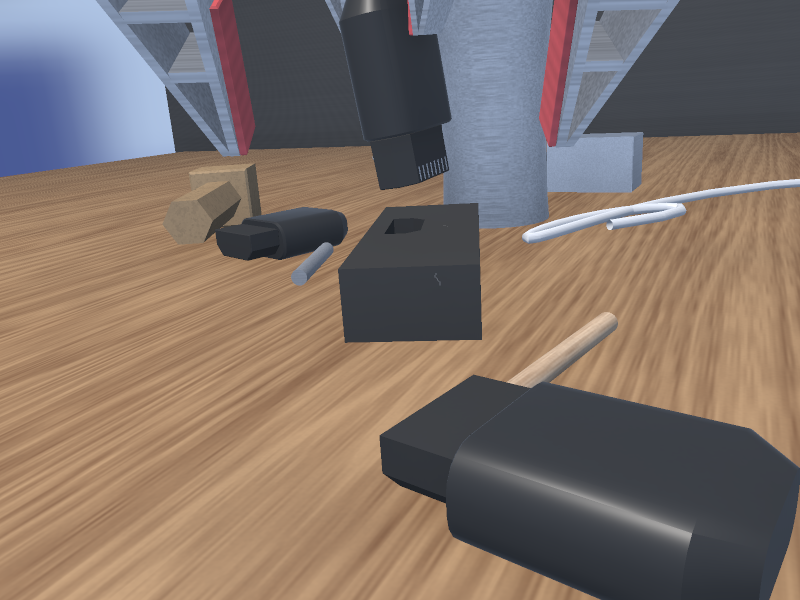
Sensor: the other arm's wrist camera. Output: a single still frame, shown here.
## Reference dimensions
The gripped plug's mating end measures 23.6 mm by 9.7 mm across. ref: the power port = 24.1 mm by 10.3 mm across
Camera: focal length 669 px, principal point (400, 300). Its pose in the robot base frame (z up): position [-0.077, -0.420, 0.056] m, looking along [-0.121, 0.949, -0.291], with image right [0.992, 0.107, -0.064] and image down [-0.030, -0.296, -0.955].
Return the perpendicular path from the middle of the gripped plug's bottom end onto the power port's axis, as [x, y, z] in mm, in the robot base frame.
[-6.6, 21.3, 0.0]
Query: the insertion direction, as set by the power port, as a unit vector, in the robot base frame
[0.00, 0.00, -1.00]
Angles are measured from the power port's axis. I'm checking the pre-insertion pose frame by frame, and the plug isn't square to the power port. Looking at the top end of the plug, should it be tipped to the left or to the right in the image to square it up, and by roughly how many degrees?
To the right, about 8°
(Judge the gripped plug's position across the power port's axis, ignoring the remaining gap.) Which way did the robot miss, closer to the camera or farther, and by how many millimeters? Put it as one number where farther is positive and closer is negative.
-21.9 mm
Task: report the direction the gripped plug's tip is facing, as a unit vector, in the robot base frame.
[0.14, 0.01, -0.99]
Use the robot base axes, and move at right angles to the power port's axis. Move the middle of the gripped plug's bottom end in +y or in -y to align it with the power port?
+y
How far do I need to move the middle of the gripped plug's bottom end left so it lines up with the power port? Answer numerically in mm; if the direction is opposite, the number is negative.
+4.5
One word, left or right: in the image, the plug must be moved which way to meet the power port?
left
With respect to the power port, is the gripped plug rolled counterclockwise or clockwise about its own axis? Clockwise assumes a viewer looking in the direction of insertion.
clockwise
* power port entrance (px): (405, 225)
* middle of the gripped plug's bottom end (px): (419, 178)
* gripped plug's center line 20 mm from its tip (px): (404, 101)
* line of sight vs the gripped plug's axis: 83 degrees
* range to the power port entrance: 20.4 cm
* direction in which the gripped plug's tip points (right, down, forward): [0.20, 0.94, 0.28]
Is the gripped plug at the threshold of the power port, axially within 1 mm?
no
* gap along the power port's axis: 16.3 mm
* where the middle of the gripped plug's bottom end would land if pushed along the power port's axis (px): (422, 239)
